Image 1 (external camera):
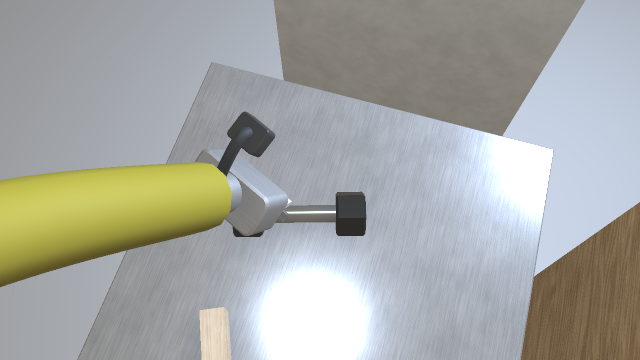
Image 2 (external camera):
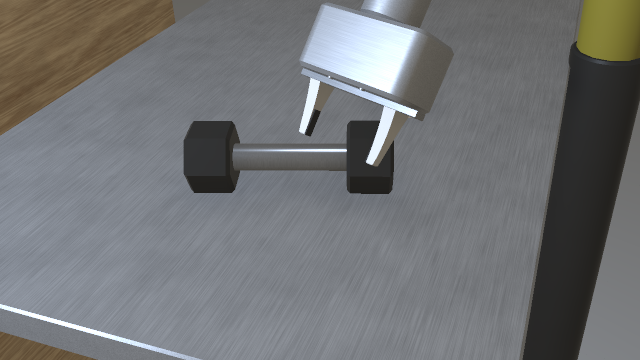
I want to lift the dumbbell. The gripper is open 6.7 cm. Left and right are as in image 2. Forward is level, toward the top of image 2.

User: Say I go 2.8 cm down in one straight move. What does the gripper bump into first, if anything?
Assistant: The dumbbell
